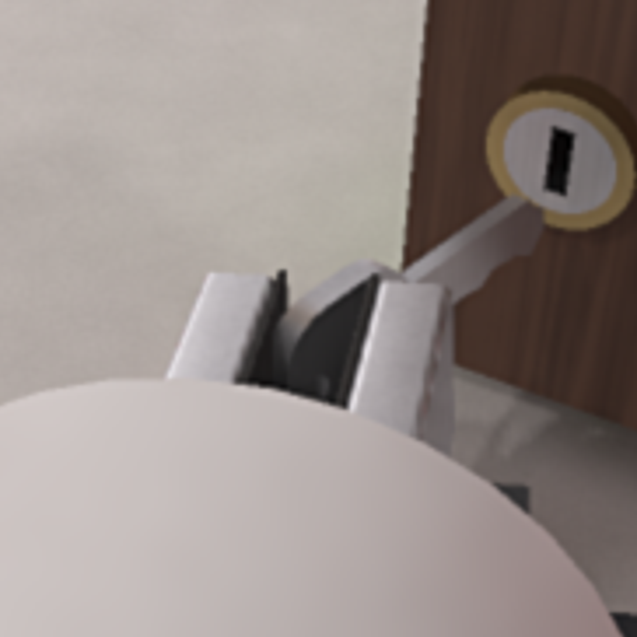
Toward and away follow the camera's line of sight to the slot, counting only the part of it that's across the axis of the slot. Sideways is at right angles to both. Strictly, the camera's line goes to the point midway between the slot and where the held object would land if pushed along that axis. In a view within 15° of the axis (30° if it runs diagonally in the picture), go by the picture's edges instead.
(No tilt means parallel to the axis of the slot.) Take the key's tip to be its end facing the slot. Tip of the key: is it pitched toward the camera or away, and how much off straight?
Toward, 10°
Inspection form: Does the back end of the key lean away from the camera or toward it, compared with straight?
The back end leans 10° away from the camera.
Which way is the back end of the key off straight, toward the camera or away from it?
Away from the camera, by 10°.
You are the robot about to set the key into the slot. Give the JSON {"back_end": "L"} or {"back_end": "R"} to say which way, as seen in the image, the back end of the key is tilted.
{"back_end": "L"}
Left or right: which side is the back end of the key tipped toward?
Left
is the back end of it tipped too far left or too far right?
left
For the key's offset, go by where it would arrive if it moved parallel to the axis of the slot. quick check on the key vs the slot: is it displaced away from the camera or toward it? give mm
away from the camera, 3.8 mm
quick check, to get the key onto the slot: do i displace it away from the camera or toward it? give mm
toward the camera, 3.8 mm
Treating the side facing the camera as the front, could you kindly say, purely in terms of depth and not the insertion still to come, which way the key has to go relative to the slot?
Toward the front
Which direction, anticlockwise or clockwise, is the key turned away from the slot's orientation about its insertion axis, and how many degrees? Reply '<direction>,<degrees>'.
anticlockwise,7
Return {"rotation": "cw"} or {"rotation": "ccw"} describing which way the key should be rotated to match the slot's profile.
{"rotation": "cw"}
